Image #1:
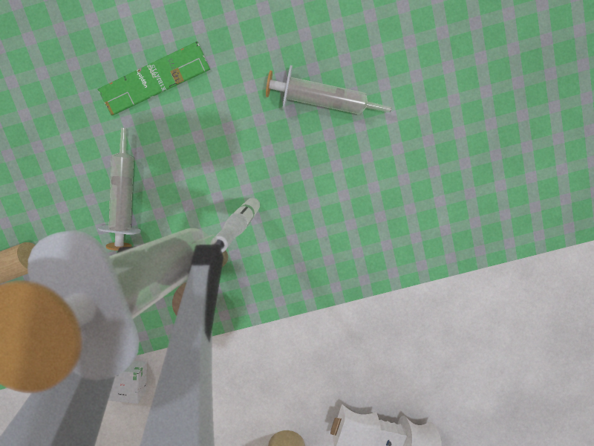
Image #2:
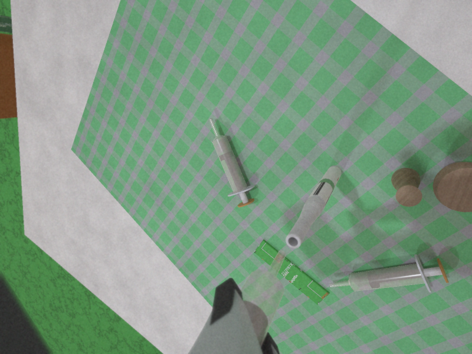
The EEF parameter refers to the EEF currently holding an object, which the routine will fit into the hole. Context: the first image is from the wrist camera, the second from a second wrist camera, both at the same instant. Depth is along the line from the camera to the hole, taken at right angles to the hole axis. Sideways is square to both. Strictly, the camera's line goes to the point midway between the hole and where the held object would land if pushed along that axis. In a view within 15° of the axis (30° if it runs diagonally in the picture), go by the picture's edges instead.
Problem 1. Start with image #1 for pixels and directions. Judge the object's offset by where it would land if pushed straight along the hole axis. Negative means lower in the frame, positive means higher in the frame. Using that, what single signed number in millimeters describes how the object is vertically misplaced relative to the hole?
+4.8 mm

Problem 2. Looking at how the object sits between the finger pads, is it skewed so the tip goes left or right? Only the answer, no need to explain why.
right

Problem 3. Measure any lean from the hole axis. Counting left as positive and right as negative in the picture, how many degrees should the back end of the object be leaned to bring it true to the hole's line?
-5.6°

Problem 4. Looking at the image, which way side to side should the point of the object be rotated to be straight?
Left

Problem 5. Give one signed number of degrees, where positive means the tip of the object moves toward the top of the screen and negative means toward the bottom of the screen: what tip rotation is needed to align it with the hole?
3.6

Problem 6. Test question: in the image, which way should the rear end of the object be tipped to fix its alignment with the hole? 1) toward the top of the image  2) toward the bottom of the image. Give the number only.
2

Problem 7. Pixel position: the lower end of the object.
(212, 239)

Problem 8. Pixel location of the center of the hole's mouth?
(218, 244)

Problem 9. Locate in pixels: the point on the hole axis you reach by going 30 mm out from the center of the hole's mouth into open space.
(202, 263)

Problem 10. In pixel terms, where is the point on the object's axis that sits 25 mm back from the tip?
(191, 249)

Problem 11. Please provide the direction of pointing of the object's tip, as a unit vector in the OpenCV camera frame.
[0.09, -0.13, 0.99]

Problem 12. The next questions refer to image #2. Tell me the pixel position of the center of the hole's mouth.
(293, 241)

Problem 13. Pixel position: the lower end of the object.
(282, 253)

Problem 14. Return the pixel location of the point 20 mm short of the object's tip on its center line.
(268, 279)

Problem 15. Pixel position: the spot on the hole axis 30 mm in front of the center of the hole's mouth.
(273, 274)

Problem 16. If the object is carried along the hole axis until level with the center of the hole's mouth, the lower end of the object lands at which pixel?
(286, 246)

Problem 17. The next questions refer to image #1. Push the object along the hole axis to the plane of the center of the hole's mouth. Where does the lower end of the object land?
(216, 235)

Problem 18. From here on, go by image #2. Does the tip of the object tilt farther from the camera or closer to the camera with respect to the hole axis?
closer

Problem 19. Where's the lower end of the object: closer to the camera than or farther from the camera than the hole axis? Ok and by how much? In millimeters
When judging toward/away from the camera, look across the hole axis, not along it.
4.6 mm farther

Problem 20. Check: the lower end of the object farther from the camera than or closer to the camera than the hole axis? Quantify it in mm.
4.6 mm farther

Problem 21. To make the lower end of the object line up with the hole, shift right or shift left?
right
